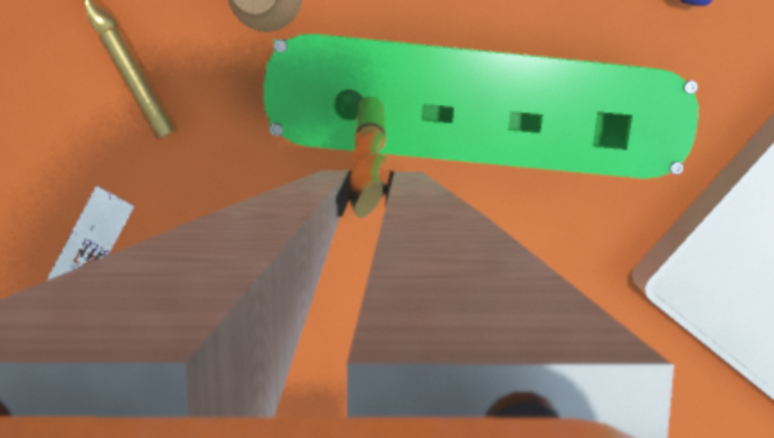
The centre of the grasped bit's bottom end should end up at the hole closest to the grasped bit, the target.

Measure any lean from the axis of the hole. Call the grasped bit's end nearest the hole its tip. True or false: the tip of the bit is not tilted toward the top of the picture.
False
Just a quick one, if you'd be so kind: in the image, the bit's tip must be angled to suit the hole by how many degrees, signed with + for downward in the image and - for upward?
+5.5°
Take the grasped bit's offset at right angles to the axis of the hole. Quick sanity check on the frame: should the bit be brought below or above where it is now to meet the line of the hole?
Above
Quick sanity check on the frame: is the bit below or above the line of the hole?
Below
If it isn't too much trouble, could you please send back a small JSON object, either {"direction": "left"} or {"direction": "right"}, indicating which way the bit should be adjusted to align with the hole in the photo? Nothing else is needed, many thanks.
{"direction": "left"}
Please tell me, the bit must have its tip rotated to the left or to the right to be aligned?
To the right.
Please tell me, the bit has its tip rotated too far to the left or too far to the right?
Too far to the left.
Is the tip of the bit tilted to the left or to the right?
The tip is tilted to the left.
